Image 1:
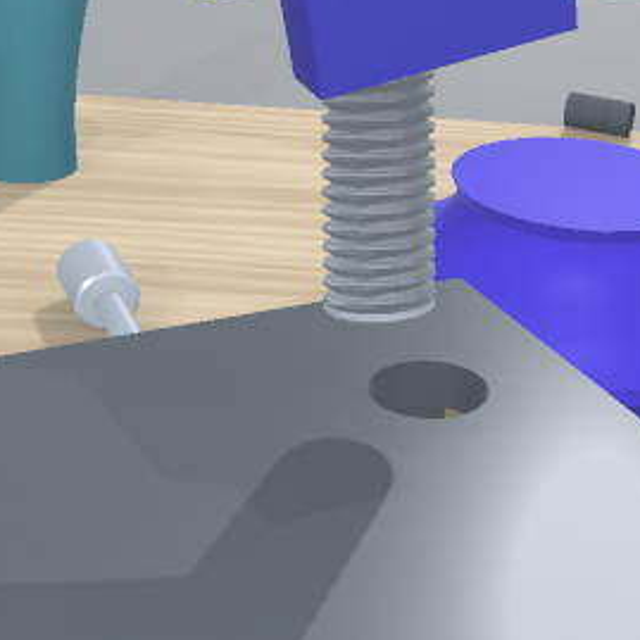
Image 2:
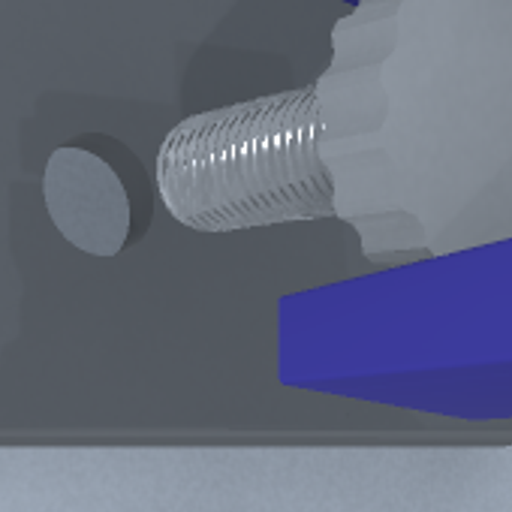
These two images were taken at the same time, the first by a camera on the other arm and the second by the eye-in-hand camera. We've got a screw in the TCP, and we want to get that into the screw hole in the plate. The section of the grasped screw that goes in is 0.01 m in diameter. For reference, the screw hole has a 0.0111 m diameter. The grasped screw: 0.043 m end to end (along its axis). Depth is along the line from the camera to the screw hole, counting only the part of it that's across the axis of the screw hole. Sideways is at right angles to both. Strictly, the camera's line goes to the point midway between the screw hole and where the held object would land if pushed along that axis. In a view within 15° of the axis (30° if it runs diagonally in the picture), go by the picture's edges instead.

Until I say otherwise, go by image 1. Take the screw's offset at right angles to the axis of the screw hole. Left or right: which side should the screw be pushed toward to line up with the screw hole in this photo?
right

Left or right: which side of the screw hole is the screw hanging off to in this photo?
left

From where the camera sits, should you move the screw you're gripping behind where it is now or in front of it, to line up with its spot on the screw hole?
Behind

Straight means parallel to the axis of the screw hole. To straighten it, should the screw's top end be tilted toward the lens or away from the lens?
Toward the lens, 8.7 degrees.

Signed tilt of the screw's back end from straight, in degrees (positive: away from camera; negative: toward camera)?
+8.7°

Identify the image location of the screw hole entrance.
[428, 388]

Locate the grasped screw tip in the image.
[380, 308]

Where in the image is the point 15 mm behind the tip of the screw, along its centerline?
[378, 141]

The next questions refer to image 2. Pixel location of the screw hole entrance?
[99, 194]

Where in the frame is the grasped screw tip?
[203, 174]

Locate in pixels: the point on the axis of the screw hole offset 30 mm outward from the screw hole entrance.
[280, 88]

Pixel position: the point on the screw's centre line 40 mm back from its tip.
[500, 117]

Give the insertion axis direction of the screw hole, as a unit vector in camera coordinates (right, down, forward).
[-0.48, 0.02, 0.88]

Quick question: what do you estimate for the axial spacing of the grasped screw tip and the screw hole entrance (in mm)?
9 mm

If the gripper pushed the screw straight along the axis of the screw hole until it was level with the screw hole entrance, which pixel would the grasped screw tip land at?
[153, 201]

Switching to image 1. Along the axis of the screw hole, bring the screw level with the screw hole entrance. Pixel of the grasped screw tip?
[372, 399]
